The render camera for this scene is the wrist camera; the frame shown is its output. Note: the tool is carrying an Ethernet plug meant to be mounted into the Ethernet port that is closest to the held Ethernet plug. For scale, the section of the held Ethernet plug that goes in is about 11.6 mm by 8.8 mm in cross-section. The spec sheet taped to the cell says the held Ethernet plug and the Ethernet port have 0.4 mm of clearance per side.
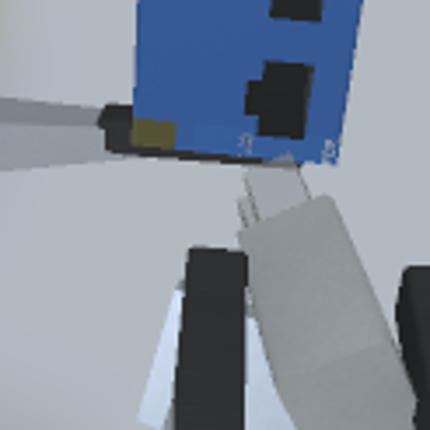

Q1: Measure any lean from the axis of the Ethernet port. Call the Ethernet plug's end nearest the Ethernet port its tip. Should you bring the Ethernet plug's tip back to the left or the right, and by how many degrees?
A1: The right, 12°

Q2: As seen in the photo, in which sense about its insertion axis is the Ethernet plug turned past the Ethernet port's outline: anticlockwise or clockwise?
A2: anticlockwise

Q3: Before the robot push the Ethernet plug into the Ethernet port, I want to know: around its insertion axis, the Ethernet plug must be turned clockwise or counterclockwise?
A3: Clockwise
